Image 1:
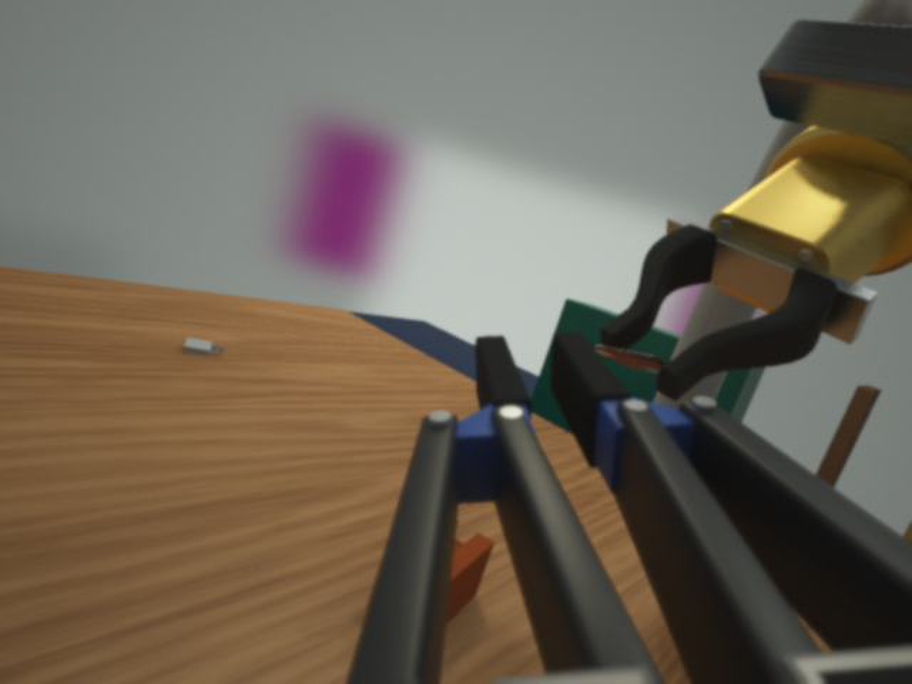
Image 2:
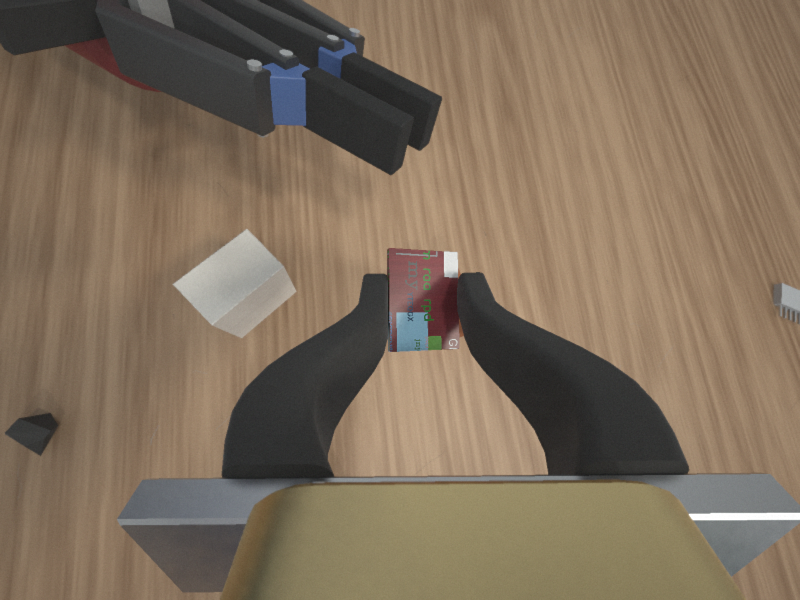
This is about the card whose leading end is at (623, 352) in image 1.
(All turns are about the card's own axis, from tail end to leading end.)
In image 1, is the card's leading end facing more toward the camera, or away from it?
toward

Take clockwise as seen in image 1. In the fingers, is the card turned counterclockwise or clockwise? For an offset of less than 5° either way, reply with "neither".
counterclockwise

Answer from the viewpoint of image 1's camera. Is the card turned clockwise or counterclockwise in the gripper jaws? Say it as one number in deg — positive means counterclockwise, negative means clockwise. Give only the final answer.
20

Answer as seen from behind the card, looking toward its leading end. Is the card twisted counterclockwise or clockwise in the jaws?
clockwise
